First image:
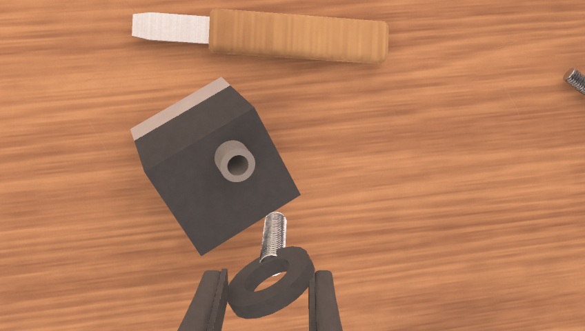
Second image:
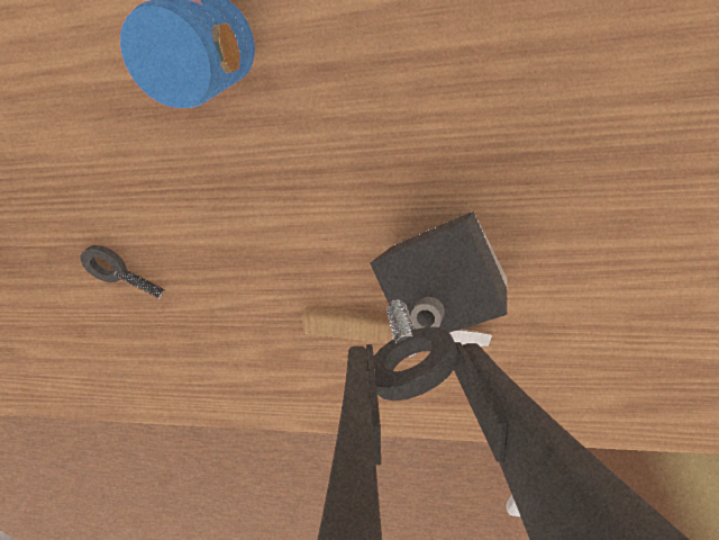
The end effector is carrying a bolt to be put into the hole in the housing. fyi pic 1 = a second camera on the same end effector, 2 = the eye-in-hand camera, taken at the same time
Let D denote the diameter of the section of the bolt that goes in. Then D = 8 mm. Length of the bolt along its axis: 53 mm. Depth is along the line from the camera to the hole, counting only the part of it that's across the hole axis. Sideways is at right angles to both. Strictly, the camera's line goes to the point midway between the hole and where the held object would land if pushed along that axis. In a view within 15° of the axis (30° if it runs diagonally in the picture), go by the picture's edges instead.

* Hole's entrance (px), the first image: [238, 165]
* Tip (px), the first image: [275, 221]
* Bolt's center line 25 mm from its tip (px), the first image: [272, 256]
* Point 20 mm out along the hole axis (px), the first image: [252, 184]
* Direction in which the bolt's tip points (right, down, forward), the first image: [0.01, -0.34, 0.94]
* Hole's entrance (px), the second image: [425, 318]
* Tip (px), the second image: [396, 309]
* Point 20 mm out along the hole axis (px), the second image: [416, 336]
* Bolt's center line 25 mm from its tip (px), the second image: [405, 338]
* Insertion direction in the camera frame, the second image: [0.33, -0.25, 0.91]
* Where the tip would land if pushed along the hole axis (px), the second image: [411, 289]
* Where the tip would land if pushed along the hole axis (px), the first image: [256, 194]
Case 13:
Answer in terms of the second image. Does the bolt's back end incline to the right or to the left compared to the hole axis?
Right
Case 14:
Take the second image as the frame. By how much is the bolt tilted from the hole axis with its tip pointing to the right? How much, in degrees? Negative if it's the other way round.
-18
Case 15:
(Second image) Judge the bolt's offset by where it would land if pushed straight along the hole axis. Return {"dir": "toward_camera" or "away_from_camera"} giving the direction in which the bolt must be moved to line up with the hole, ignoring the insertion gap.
{"dir": "away_from_camera"}
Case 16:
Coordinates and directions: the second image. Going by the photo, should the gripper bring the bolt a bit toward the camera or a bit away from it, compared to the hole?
A bit away from the camera, 8.3 mm.
